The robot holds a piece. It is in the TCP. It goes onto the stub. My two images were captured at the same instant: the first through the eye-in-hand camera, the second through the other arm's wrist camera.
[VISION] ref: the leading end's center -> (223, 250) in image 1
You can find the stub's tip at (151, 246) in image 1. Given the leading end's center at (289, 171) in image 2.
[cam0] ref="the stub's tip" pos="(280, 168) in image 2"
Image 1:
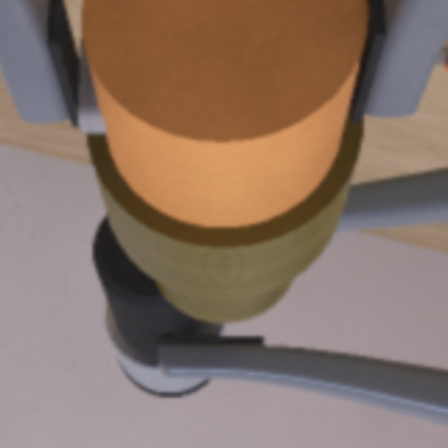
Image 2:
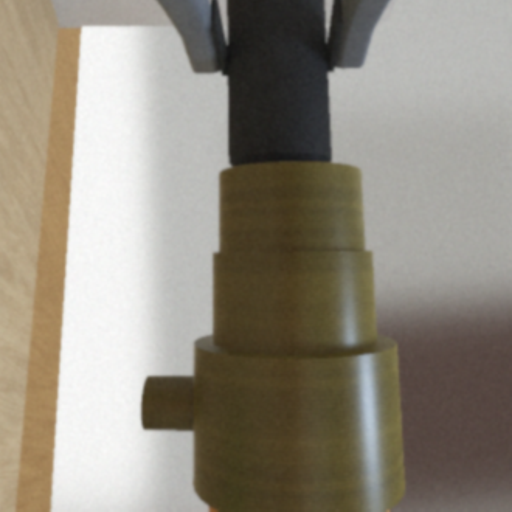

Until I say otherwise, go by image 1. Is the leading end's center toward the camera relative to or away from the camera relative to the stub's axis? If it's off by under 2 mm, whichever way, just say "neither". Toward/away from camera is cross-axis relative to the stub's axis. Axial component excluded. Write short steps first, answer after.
Image 1: leading end at (223, 250), stub at (151, 246)
Image 2: leading end at (289, 171), stub at (280, 168)
Let g be the gap along the axis, d the offset away from image 1's camera, and s the offset to the right in image 1
s ≈ 13.6 mm
In image 1 it looks -3.4 mm out along the axis: 0.33 g + 0.94 d - 0.1 s = -3.4
In image 2 it looks 0.7 mm out along the axis: 0.99 g + 0.01 d - 0.14 s = 0.7
Solving: g = 2.7 mm, d = -3.1 mm
Answer: Toward
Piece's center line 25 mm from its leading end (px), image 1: (223, 201)
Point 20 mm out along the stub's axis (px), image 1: (144, 209)
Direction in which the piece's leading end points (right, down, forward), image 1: [0.08, 0.34, 0.94]
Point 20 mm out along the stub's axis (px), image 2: (282, 258)
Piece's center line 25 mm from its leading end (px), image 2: (292, 299)
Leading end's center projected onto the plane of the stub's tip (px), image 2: (289, 158)
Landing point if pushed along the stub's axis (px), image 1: (223, 254)

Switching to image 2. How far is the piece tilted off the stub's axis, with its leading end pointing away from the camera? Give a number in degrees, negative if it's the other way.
0
